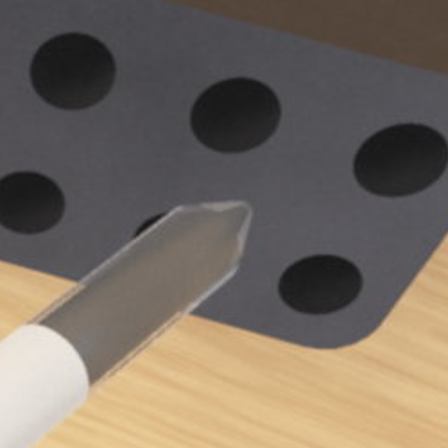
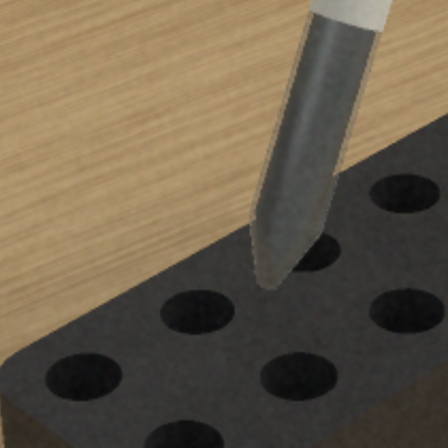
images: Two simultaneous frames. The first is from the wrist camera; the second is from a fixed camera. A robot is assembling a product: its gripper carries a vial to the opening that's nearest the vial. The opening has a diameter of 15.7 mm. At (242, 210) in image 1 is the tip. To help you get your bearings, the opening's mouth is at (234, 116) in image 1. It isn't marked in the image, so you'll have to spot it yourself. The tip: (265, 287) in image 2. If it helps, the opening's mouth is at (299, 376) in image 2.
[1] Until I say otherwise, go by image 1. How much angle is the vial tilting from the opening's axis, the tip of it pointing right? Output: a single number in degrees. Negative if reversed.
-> 30
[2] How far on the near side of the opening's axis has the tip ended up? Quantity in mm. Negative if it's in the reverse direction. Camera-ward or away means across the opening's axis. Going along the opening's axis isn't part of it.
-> -6
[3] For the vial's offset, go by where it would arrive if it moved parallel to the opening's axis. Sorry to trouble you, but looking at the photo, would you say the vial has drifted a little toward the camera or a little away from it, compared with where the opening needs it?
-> away
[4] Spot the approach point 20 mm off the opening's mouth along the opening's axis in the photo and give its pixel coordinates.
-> (233, 178)
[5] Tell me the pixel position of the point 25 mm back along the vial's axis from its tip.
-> (159, 277)
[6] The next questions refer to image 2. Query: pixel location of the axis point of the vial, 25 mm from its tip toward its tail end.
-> (301, 165)
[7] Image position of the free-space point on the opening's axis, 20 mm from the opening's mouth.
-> (295, 295)
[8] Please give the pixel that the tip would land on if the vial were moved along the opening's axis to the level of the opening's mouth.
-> (269, 373)
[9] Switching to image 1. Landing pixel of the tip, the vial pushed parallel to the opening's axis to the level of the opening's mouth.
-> (242, 143)
